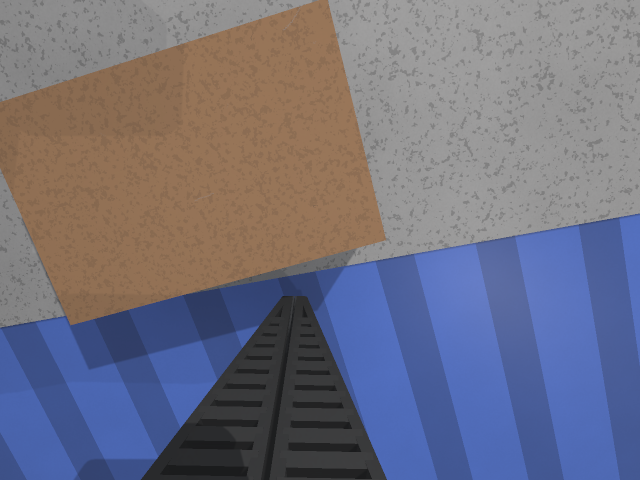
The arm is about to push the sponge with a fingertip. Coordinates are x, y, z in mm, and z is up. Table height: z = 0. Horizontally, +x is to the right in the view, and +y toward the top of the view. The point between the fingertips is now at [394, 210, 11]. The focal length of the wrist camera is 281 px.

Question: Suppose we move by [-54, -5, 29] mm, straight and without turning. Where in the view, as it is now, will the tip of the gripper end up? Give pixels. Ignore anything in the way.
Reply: [104, 366]

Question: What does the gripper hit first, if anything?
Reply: Nothing
